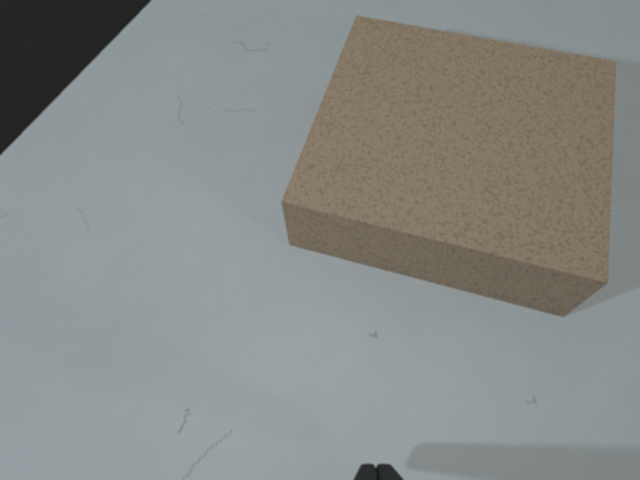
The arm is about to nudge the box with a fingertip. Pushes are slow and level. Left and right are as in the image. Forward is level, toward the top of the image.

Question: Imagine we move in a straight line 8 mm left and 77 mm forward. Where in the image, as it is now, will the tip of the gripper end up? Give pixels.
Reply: (337, 209)

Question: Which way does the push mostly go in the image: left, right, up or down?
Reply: up

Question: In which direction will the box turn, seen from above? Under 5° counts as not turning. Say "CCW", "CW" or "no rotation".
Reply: CW
